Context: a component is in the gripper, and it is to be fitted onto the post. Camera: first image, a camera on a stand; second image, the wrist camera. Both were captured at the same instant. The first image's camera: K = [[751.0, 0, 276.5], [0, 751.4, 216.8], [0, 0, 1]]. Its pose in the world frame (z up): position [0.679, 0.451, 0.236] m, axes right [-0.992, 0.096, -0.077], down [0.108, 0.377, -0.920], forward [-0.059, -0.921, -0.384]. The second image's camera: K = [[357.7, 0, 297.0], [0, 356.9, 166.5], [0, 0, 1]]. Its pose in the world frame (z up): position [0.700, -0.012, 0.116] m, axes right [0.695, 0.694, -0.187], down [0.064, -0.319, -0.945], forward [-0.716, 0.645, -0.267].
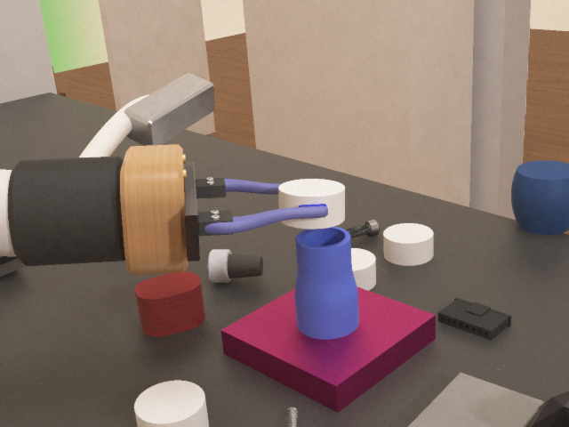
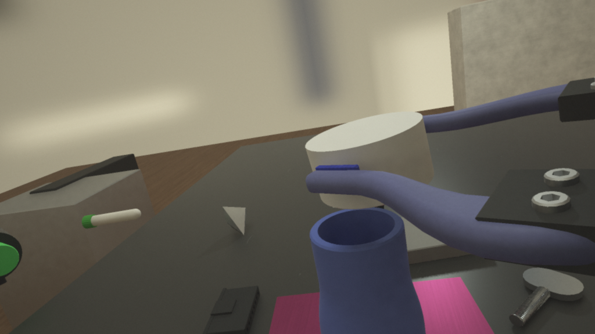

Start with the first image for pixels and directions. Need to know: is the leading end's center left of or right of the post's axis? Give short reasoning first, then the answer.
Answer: Leading end at [311, 218], post at [322, 236]
Gap along the axis ≈ 13.6 mm
Pushed straight on, it lands at [313, 241]
Its miss has a component of 9.8 px left
Scale that way ≈ 1.81 px/mm
Offset = 9.8 / 1.81 = 5.4 mm
Final answer: Left
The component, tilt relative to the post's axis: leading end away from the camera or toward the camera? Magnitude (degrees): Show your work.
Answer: If it were straight, the component would be seen about 67° from end-on
It's seen about 72° from end-on
Its upper end leans 72 - 67 = 5° away from the camera, so its leading end points toward the camera
Final answer: Toward, 5 deg
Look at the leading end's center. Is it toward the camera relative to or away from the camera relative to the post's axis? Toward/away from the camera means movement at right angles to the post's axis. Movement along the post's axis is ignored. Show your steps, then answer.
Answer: The first image: leading end at [311, 218], post at [322, 236]
The second image: leading end at [375, 183], post at [355, 225]
Let g be the gap along the axis, d the offset away from the first image's camera, and s the offset to the right in the first image
s ≈ -5.4 mm
In the first image it looks 9.9 mm out along the axis: 0.91 g + 0.41 d = 9.9
In the second image it looks 8.2 mm across the axis (right is positive): -0.73 d - 0.68 s = 8.2
Solving: g = 13.7 mm, d = -6.2 mm
Final answer: Toward
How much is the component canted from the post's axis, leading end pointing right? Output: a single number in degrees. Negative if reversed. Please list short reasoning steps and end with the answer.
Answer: Leading end at [311, 218]
10 mm back along its center line: [311, 201]
If it were straight, that would be at [310, 201]
The difference has a component of 1.1 px right
At about 1.86 px/mm, that's 1.1 / 1.86 = 0.6 mm
Its upper end leans asin(0.6 / 10) = 3° that way, so its leading end points left
Final answer: -3
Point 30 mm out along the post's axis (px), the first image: [319, 186]
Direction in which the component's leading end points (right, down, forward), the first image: [0.01, 0.95, 0.31]
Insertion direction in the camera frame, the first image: [0.08, 0.92, 0.38]
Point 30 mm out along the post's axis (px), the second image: [341, 137]
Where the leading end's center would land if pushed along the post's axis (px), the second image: [380, 222]
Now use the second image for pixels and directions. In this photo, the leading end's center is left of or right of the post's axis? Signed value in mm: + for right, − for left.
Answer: 8.2
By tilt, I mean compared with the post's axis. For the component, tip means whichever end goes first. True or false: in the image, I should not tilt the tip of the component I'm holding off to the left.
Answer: False
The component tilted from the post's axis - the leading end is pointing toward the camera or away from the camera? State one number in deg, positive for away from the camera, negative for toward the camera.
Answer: 1
